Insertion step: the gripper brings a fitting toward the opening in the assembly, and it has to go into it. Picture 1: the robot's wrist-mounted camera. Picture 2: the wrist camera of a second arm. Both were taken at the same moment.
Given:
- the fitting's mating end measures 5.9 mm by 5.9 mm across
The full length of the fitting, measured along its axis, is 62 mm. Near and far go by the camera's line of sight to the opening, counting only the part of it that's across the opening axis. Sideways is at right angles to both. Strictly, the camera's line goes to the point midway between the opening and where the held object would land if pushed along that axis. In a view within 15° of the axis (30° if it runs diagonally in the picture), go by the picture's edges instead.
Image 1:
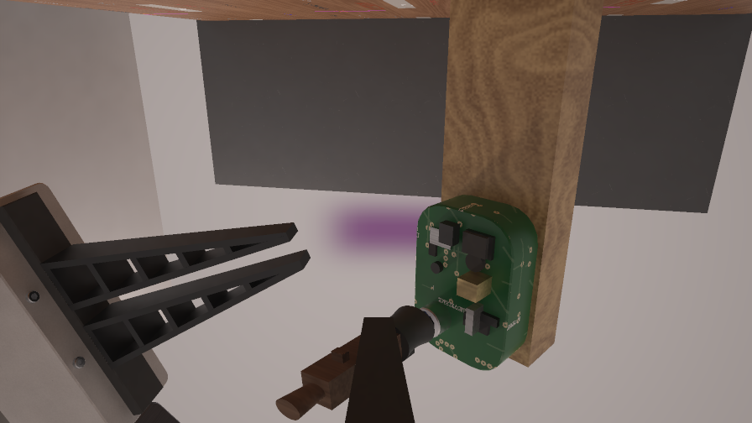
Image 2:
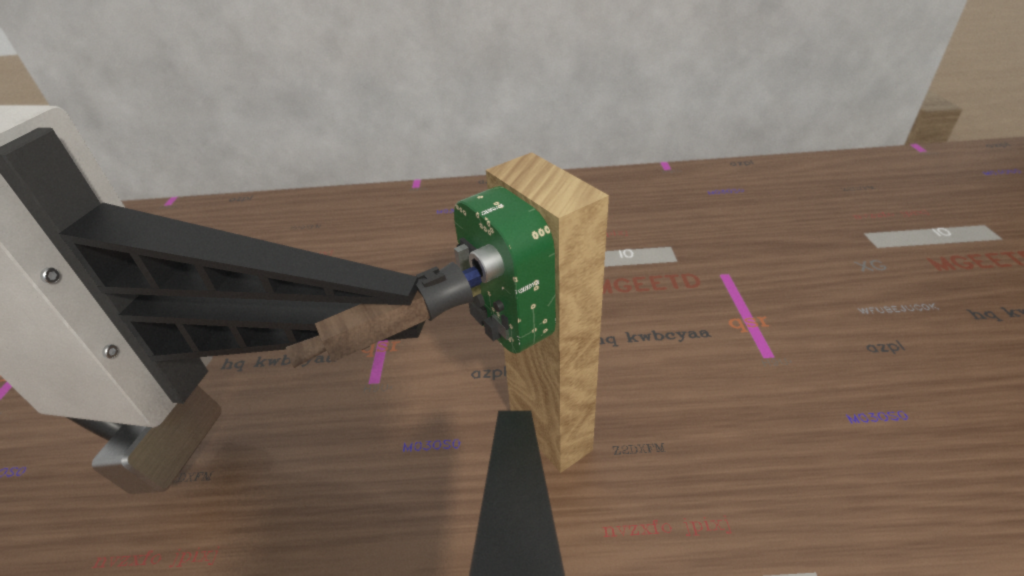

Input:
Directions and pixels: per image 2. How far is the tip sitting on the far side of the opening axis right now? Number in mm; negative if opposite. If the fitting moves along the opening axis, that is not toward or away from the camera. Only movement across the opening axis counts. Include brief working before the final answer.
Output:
Image 2: tip at (477, 275), opening at (477, 267)
Image 1: tip at (423, 318), opening at (426, 323)
Let g be the gap along the axis, d the offset away from image 2's camera, and s the offset downward in image 2
s ≈ 2.2 mm
In image 2 it looks 1.0 mm out along the axis: 0.93 g + 0.37 d = 1.0
In image 1 it looks 0.2 mm out along the axis: 0.74 g - 0.67 d - 0.05 s = 0.2
Solving: g = 0.9 mm, d = 0.5 mm
So: 0.5
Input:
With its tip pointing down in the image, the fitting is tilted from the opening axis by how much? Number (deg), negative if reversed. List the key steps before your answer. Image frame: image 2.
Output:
Tip at (477, 275)
50 mm back along its center line: (330, 339)
If it were straight, that would be at (333, 343)
The difference has a component of 4.4 px up in the image
At about 3.37 px/mm, that's 4.4 / 3.37 = 1.3 mm
Its rear end leans asin(1.3 / 50) = 1° that way, so its tip points down in the image
So: 1
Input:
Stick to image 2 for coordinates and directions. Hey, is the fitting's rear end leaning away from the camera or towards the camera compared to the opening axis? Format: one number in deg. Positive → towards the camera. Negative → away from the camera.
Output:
-6
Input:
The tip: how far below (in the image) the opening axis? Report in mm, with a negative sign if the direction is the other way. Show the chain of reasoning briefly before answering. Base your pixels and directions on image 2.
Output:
Tip at (477, 275), opening at (477, 267)
Gap along the axis ≈ 0.8 mm
Pushed straight in, it lands at (479, 274)
Its miss has a component of 6.5 px down in the image
Scale that way ≈ 3.03 px/mm
Offset = 6.5 / 3.03 = 2.1 mm
So: 2.1
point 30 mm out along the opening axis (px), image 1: (366, 360)
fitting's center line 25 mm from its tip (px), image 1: (378, 347)
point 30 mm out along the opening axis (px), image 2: (395, 306)
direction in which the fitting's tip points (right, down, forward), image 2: [0.86, -0.40, 0.31]
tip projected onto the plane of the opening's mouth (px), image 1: (424, 317)
